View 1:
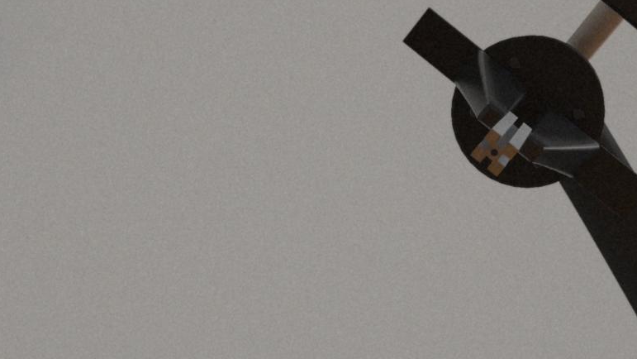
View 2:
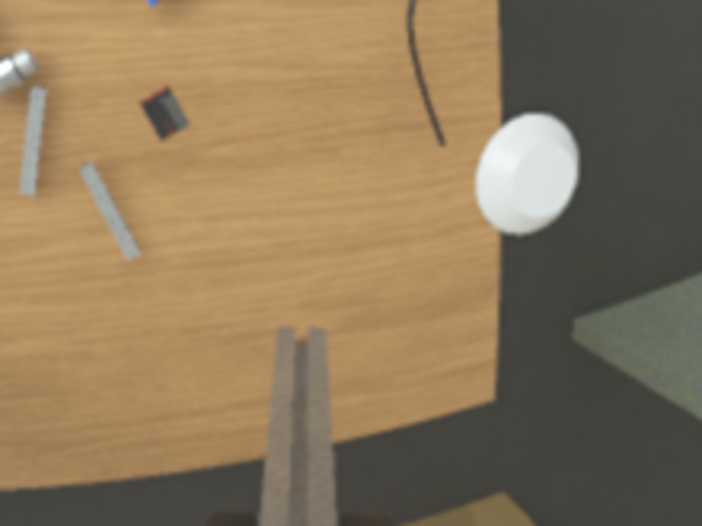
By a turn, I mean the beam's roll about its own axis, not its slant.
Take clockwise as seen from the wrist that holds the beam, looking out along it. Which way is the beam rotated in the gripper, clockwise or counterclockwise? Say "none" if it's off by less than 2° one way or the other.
none
